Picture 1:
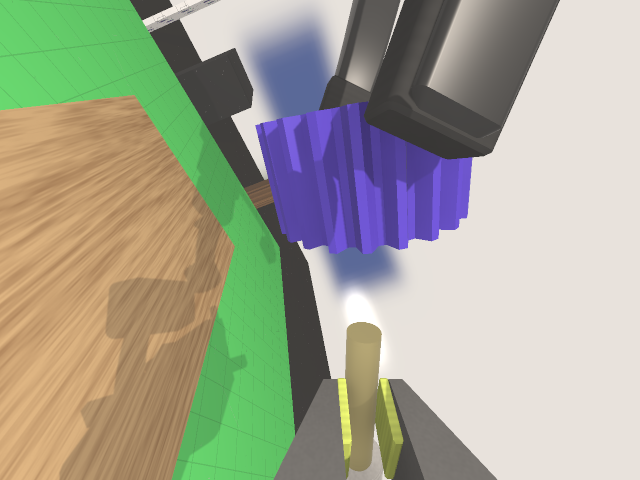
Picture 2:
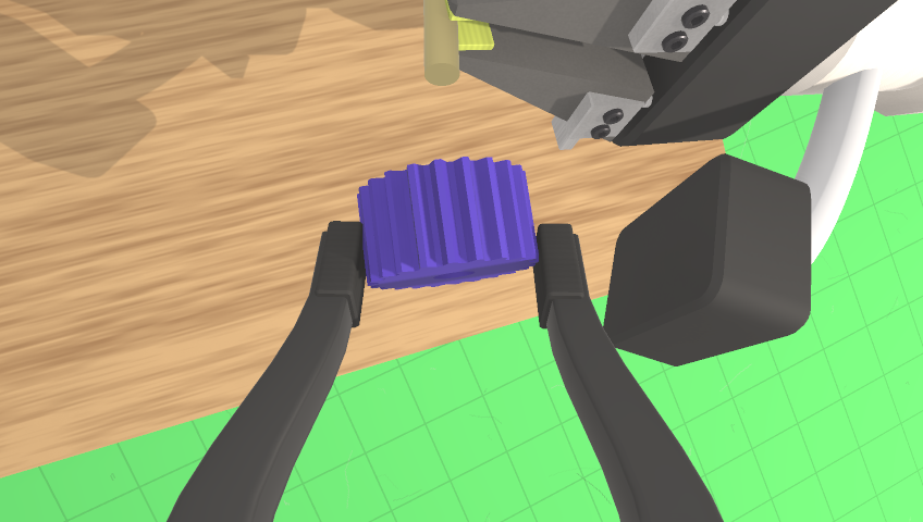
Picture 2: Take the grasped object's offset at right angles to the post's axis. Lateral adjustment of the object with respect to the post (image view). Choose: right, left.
Right
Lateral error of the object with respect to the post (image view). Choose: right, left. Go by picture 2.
Left
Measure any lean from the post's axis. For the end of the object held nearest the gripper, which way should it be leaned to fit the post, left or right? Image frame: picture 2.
left
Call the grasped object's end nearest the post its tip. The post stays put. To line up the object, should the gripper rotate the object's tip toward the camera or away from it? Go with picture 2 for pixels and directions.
Rotate the tip 11° away from the camera.
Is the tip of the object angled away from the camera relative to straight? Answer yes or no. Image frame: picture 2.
no
